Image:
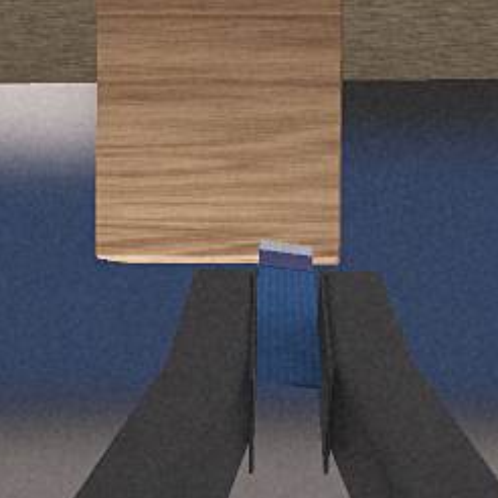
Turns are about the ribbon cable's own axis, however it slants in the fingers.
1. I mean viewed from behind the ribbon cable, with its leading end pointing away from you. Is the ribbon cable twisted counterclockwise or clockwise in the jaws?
Clockwise

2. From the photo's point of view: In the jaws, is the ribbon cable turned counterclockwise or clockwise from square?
Clockwise
